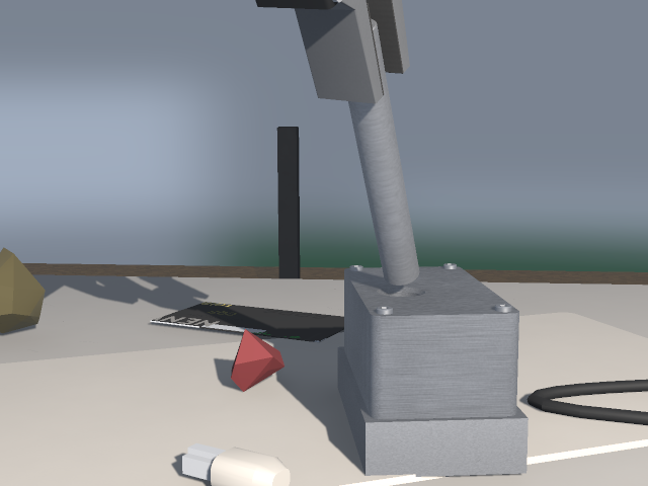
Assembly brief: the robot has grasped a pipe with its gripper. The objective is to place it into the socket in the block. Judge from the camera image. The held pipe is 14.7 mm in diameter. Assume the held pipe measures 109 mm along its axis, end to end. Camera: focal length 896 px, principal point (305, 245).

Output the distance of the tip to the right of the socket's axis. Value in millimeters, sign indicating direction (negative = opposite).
0.2
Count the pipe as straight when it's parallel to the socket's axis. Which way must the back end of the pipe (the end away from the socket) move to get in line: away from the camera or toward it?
Away from the camera
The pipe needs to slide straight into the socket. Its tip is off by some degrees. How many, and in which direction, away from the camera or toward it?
30 degrees, away from the camera.
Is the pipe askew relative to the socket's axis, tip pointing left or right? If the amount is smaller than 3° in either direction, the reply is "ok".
right
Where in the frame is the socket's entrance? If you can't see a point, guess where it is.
(401, 291)
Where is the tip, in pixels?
(401, 273)
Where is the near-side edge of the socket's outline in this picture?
(400, 295)
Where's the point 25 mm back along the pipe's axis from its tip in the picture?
(392, 225)
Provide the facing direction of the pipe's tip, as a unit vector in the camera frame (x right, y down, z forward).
[0.21, 0.78, 0.59]
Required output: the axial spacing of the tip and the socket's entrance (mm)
7.3
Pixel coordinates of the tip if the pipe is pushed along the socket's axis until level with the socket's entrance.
(401, 291)
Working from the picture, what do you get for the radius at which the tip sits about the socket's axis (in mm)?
1.1
